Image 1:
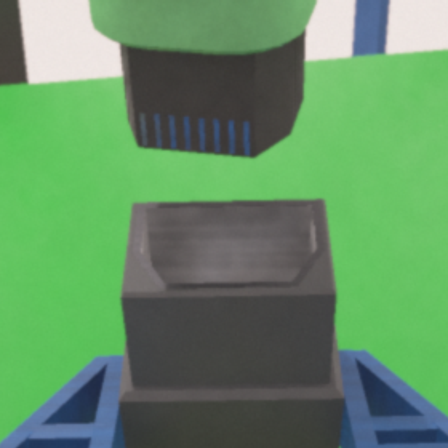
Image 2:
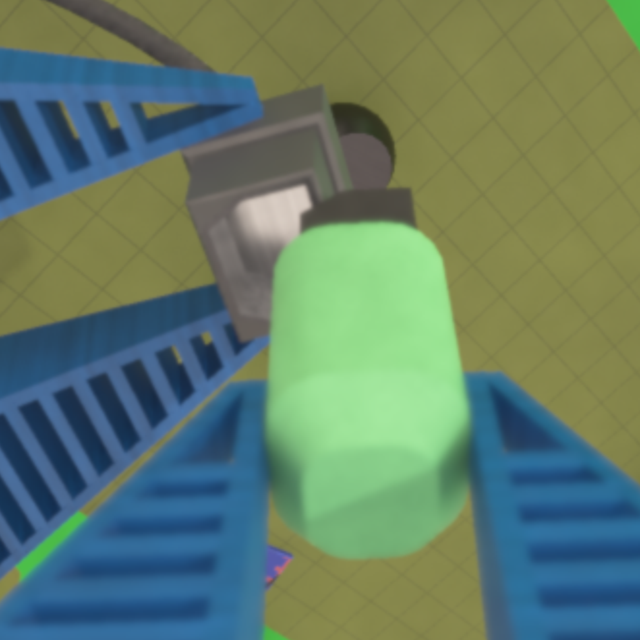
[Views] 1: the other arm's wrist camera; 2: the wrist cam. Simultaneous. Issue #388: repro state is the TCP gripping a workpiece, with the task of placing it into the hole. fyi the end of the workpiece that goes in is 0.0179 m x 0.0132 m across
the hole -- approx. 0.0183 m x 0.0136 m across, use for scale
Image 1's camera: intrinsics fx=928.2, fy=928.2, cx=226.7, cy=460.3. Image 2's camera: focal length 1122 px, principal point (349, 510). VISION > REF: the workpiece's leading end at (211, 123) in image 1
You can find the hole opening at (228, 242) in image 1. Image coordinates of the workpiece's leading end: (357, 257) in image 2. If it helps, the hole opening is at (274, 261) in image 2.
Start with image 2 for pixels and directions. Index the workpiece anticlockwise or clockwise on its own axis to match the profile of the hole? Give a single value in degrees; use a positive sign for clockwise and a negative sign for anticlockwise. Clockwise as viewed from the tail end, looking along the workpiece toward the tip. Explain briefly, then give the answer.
Across its tip, its midline runs from (303, 259) to (410, 254)
Matched to the hole, that would run from (305, 270) to (409, 244)
So it's rolled about 13° clockwise
Final answer: -13
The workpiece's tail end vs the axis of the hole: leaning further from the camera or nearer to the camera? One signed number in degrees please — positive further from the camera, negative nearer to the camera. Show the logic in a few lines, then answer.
If it were straight, the workpiece would be seen about 29° from end-on
It's seen about 28° from end-on
Its tail end leans 29 - 28 = 1° nearer to the camera, so its tip points further from the camera
Final answer: -1
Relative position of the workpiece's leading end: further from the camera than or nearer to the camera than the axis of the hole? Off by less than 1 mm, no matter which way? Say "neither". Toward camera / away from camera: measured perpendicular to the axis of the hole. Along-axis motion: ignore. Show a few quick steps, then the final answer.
Image 2: tip at (357, 257), hole at (274, 261)
Image 1: tip at (211, 123), hole at (228, 242)
Let g be the gap along the axis, d the offset away from image 2's camera, and s the offset to the right in image 2
s ≈ 10.4 mm
In image 2 it looks -1.5 mm out along the axis: 0.49 g + 0.87 d - 0.06 s = -1.5
In image 1 it looks 12.5 mm out along the axis: 0.82 g - 0.18 d + 0.54 s = 12.5
Solving: g = 7.3 mm, d = -5.1 mm
Final answer: Nearer
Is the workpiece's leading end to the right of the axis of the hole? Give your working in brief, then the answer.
Tip at (357, 257), hole at (274, 261)
Gap along the axis ≈ 7.3 mm
Pushed straight in, it lands at (356, 229)
Its miss has a component of 80.6 px to the right
Scale that way ≈ 7.77 px/mm
Offset = 80.6 / 7.77 = 10.4 mm
Final answer: Yes
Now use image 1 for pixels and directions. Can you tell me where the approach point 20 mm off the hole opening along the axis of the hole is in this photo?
(223, 53)
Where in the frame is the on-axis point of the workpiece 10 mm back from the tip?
(206, 28)
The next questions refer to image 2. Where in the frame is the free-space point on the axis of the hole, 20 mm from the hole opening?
(268, 346)
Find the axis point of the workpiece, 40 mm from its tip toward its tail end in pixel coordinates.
(368, 460)
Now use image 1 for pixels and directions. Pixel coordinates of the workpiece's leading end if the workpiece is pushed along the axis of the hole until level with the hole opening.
(213, 184)
